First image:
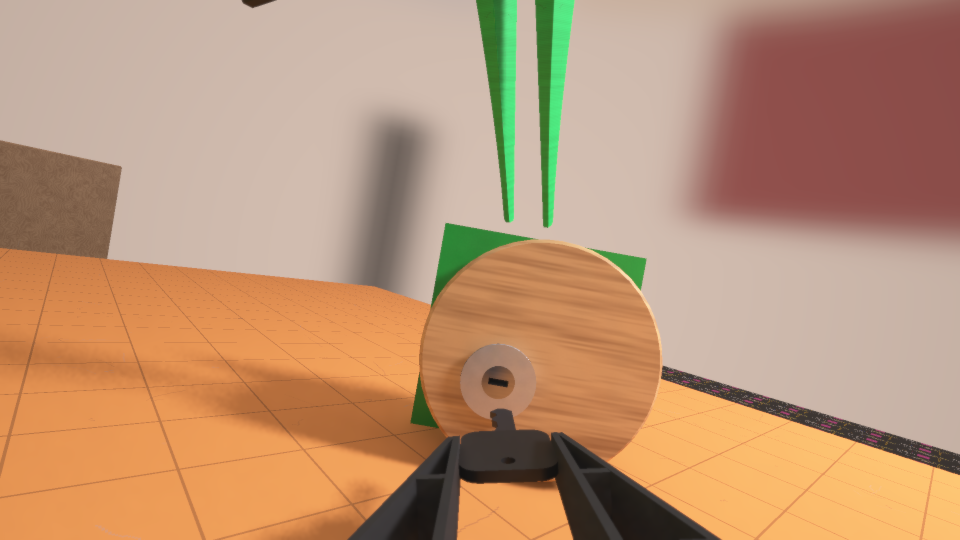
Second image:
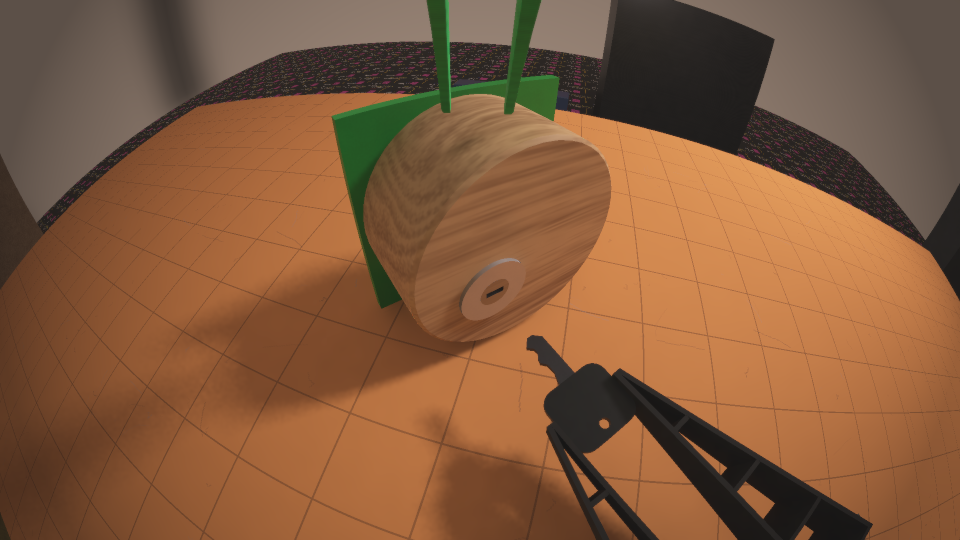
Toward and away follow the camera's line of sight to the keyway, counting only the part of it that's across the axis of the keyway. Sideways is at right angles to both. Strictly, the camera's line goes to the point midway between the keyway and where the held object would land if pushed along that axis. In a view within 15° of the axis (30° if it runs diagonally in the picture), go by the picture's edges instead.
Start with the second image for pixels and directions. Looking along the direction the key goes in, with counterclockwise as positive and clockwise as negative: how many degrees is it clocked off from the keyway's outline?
12°
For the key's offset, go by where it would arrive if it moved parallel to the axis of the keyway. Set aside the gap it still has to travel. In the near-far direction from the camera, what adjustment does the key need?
Move it nearer the camera.
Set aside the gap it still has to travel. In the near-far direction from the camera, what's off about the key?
It's too far from the camera.
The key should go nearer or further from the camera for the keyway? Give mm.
Nearer, 4.1 mm.
